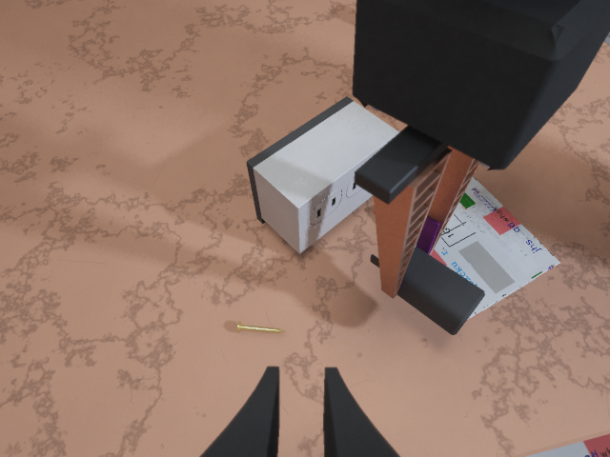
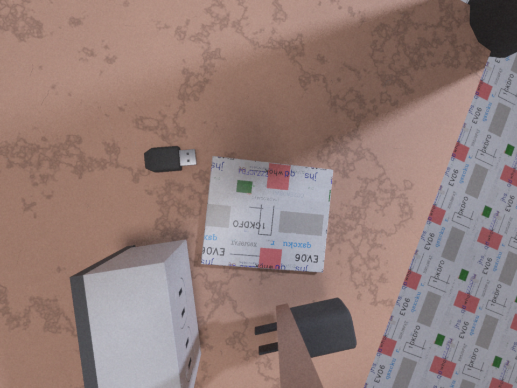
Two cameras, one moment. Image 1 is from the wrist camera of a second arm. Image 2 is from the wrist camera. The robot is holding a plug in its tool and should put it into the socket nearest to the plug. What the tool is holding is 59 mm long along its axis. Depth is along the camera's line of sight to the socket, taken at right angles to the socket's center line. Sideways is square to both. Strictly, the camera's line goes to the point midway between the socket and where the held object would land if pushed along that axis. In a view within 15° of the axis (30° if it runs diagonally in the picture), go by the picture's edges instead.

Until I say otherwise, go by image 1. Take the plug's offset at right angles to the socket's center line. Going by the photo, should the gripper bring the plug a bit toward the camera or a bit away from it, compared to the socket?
A bit away from the camera, 1.1 mm.
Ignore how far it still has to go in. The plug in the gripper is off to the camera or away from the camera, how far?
To the camera, 1.1 mm.
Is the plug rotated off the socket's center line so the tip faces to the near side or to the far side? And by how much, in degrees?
far side, 2 degrees
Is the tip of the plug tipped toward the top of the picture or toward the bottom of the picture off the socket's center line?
down
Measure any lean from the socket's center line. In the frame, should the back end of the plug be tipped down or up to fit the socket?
down
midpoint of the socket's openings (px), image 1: (326, 207)
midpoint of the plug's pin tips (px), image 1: (377, 250)
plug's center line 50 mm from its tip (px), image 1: (454, 303)
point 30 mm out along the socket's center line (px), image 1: (361, 237)
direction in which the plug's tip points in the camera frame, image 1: [-0.72, -0.54, 0.43]
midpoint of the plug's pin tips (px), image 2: (256, 340)
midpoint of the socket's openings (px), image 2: (188, 352)
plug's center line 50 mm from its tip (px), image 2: (333, 323)
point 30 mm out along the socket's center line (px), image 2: (236, 343)
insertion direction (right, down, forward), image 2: [-0.99, 0.13, -0.10]
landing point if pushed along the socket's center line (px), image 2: (188, 354)
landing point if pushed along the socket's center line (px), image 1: (326, 206)
